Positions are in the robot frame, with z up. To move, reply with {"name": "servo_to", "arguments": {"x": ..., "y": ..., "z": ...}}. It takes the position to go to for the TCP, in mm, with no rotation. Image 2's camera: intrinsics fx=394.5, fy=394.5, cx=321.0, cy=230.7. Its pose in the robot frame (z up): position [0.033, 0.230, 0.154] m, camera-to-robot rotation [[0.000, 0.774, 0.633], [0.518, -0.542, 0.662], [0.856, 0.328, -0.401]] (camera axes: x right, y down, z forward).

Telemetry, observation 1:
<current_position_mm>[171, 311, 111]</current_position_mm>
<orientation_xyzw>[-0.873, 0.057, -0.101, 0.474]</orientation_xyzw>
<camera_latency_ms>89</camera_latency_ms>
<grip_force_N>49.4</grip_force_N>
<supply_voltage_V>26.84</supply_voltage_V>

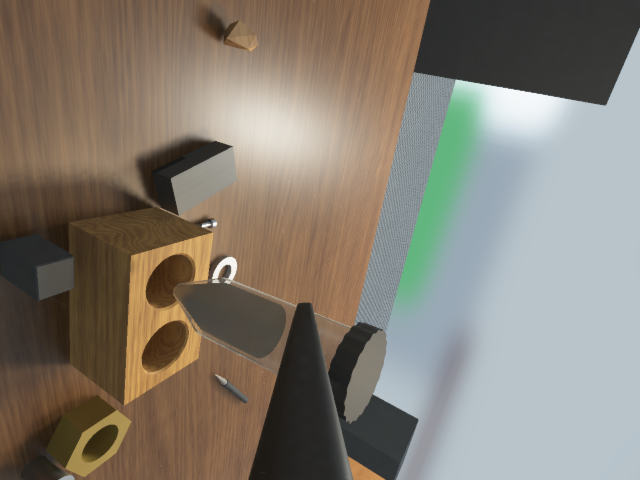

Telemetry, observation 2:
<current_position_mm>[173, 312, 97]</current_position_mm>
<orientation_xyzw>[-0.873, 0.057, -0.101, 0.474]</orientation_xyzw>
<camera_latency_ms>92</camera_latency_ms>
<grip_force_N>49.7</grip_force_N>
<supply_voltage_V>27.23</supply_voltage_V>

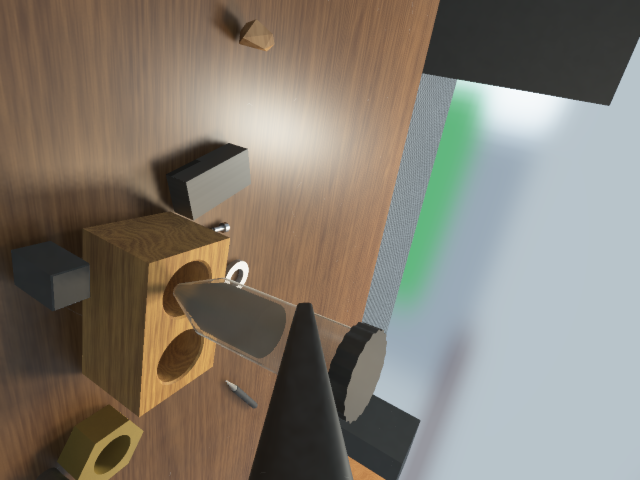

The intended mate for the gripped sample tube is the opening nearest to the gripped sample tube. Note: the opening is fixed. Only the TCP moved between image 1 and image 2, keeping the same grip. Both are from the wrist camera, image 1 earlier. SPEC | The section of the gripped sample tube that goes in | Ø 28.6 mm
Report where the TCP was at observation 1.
[171, 311, 111]
